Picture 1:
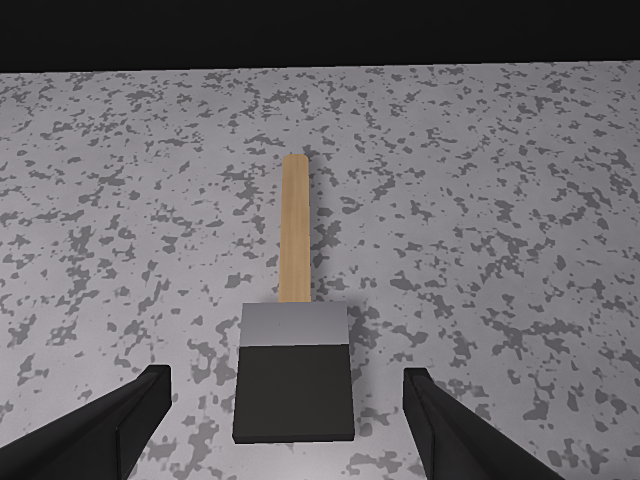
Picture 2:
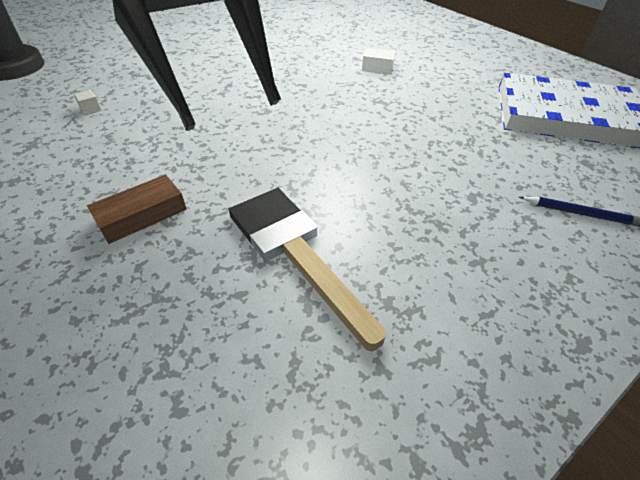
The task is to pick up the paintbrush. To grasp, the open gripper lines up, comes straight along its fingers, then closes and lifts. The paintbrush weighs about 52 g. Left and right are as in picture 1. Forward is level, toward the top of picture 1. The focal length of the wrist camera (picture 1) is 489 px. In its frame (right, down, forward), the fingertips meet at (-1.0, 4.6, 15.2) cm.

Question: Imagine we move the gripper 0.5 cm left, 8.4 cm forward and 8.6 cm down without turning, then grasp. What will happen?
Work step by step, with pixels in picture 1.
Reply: Open fingertips: (226, 298) and (356, 299)
Their height above the table: 1.3 cm
Way in: clear.
The fingers overlap it by 0.6 cm from their tips.
Width at the pads: 5.6 cm
Once gripped, the pads press on it head-on.
Weight: about 52 g
Center of mass: (295, 306)
The pads can hold that.
Answer: It's held firmly, and lifts cleanly.
